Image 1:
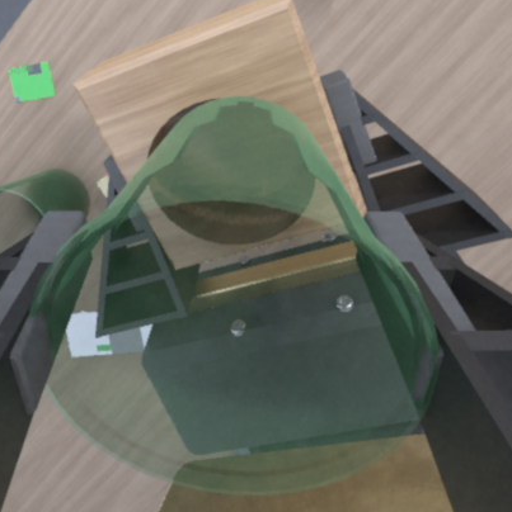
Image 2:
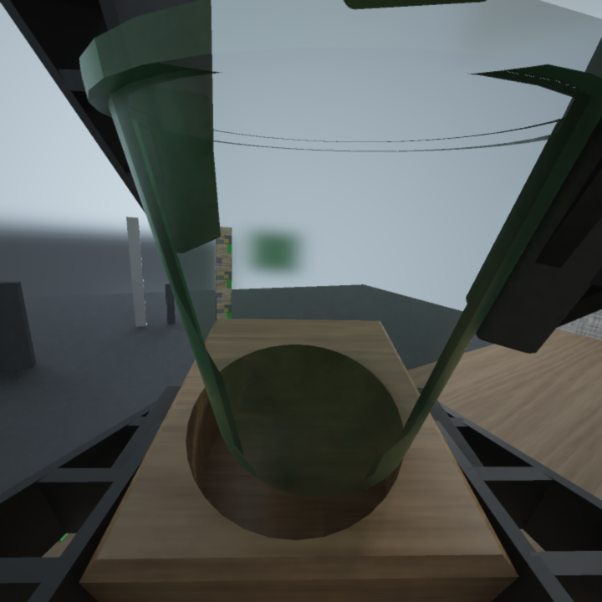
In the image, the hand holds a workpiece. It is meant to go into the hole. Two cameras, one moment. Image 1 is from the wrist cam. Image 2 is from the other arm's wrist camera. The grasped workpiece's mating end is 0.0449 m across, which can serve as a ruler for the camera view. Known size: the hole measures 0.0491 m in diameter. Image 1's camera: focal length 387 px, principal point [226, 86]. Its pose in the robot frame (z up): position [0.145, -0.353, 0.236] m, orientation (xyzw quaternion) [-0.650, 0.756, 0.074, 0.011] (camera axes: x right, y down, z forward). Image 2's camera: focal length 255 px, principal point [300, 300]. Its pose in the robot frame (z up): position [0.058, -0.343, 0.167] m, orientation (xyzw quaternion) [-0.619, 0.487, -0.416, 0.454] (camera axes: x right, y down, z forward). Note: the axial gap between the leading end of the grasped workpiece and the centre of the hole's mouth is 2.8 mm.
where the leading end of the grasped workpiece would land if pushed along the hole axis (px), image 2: [313, 400]
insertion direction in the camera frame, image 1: [0.07, -0.34, 0.94]
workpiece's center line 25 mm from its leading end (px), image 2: [321, 300]
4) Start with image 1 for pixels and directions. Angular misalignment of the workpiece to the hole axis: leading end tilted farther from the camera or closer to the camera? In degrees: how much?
1° farther
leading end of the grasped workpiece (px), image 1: [240, 171]
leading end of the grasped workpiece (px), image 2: [314, 392]
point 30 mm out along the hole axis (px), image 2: [299, 295]
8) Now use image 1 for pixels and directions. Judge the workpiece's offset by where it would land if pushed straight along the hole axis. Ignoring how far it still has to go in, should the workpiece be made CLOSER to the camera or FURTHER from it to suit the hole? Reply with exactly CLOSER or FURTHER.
FURTHER
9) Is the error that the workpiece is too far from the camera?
No
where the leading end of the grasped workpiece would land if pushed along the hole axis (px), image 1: [241, 166]
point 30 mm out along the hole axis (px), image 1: [220, 253]
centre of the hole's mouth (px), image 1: [229, 176]
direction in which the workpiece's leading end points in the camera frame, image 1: [0.07, -0.31, 0.95]
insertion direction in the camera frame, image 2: [-0.03, 0.88, 0.47]
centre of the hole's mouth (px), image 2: [296, 407]
